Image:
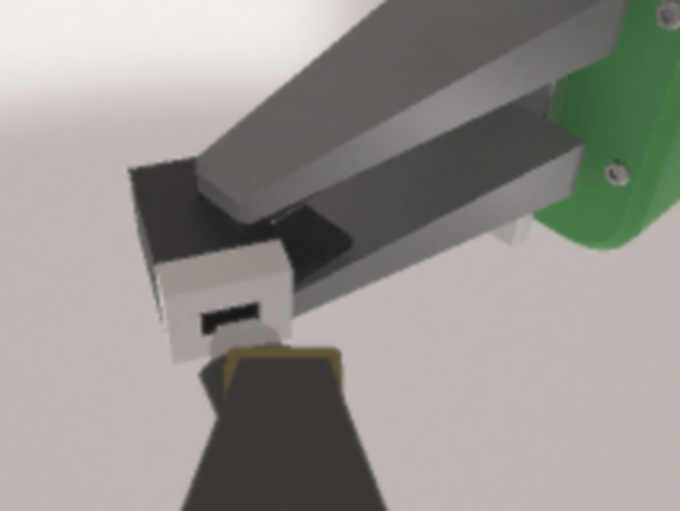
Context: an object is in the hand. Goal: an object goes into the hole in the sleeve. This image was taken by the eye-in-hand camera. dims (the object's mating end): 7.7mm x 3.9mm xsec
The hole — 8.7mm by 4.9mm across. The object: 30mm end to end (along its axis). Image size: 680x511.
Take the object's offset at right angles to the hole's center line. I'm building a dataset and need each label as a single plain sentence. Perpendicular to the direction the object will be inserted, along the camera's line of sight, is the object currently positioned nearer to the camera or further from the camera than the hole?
It is positioned nearer to the camera.
